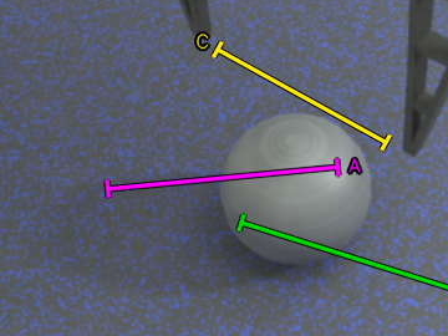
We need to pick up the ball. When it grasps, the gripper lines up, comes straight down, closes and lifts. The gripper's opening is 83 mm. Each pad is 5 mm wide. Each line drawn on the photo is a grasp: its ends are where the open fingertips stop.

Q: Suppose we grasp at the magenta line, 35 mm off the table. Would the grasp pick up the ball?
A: No
